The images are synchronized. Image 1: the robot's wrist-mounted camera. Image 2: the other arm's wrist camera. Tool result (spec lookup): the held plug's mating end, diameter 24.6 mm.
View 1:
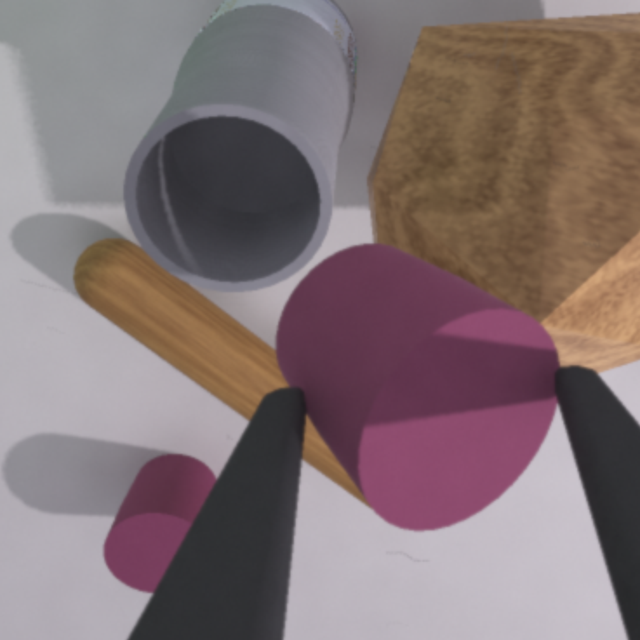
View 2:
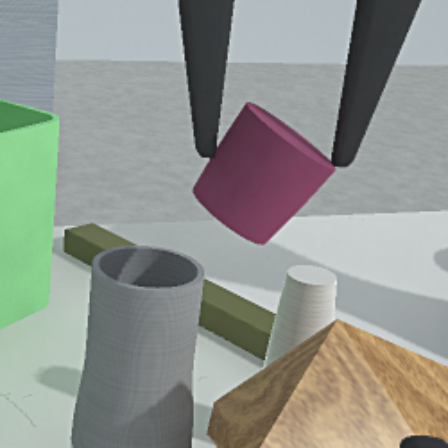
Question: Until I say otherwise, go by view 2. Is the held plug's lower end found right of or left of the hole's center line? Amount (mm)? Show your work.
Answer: Leading end at [229, 215], hole at [148, 266]
Gap along the axis ≈ 18.9 mm
Pushed straight in, it lands at [219, 286]
Its miss has a component of 73.2 px right
Scale that way ≈ 3.98 px/mm
Offset = 73.2 / 3.98 = 18.4 mm
Final answer: right, 18.4 mm
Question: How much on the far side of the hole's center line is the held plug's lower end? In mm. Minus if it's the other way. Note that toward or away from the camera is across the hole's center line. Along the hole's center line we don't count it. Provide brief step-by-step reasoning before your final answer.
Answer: View 2: leading end at [229, 215], hole at [148, 266]
View 1: leading end at [355, 324], hole at [228, 202]
Let g be the gap along the axis, d the offset away from view 2's camera, and s the offset to the right in view 2
s ≈ 18.4 mm
In view 2 it looks 14.2 mm out along the axis: 0.92 g + 0.39 d - 0.02 s = 14.2
In view 1 it looks 9.5 mm out along the axis: 0.43 g - 0.86 d - 0.27 s = 9.5
Solving: g = 18.9 mm, d = -7.3 mm
Final answer: -7.3
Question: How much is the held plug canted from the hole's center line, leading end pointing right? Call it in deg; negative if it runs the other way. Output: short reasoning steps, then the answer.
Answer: Leading end at [229, 215]
20 mm back along its center line: [280, 149]
If it were straight, that would be at [239, 135]
The difference has a component of 42.9 px right
At about 4.31 px/mm, that's 42.9 / 4.31 = 10.0 mm
Its back end leans asin(10.0 / 20) = 30° that way, so its leading end points left
Final answer: -30
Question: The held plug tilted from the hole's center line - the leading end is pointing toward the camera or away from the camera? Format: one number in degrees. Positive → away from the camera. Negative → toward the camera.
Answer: -4
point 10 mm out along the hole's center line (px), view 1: [217, 233]
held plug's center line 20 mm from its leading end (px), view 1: [444, 403]
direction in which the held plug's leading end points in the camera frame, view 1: [-0.55, -0.31, 0.78]
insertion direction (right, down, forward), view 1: [-0.06, -0.39, 0.92]
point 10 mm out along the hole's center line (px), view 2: [152, 230]
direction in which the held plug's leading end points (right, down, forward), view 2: [-0.57, 0.76, 0.31]
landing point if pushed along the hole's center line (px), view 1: [357, 255]
